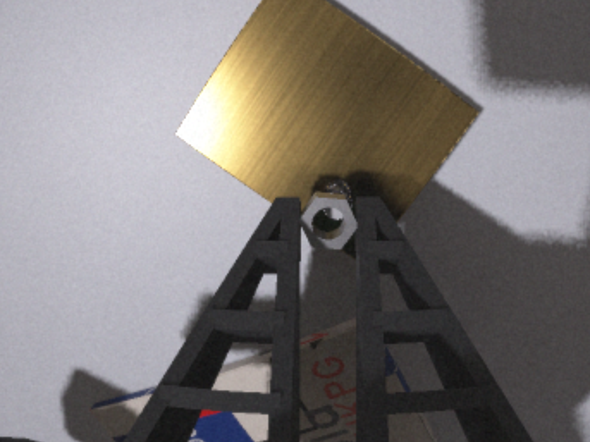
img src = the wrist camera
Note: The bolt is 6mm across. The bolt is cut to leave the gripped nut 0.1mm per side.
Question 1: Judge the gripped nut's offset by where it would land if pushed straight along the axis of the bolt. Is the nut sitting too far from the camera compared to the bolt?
Yes

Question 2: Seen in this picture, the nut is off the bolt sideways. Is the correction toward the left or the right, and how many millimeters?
Toward the right, 1.5 mm

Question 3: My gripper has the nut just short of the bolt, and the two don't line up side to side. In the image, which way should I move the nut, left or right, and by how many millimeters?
Right, 1.5 mm

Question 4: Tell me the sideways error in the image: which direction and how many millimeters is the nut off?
Left, 1.5 mm
